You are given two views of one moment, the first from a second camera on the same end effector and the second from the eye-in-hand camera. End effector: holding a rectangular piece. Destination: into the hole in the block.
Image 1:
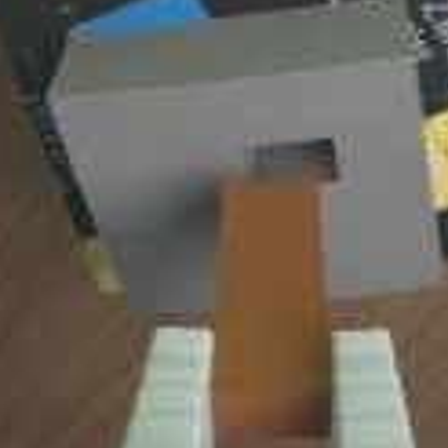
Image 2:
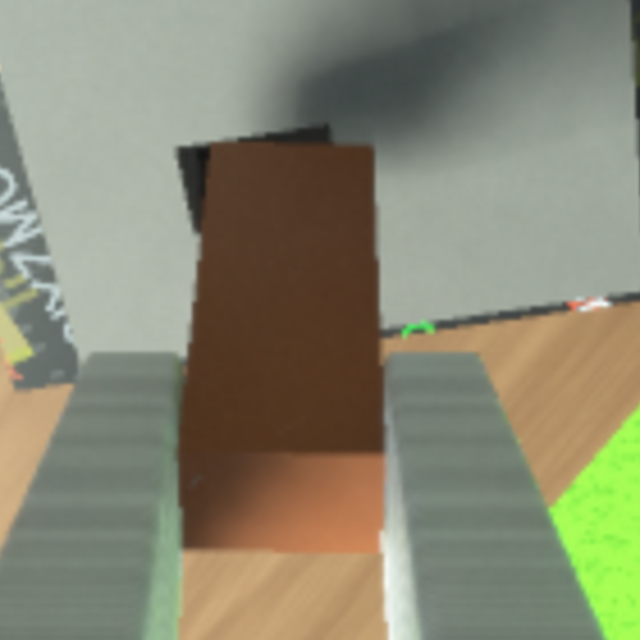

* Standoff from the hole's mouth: 0.006 m
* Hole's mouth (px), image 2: (260, 180)
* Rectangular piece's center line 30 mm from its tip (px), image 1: (271, 367)
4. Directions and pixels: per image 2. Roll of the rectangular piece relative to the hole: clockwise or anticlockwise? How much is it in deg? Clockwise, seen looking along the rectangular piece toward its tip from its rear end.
Clockwise, 10°
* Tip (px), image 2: (292, 187)
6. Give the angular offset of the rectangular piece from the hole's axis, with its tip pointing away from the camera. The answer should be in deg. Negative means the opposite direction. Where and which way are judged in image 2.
-4
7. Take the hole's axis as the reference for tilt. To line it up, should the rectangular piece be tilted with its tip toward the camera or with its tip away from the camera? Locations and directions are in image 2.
Tilt it 4° with its tip away from the camera.
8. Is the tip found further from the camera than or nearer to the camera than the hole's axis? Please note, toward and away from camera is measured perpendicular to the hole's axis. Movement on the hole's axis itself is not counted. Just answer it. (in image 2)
Nearer
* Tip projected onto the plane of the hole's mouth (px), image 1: (273, 177)
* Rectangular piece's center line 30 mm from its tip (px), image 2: (283, 427)
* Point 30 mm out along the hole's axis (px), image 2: (258, 383)
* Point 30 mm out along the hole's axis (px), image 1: (287, 328)
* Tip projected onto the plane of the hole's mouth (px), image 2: (291, 155)
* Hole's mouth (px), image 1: (291, 165)
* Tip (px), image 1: (271, 204)
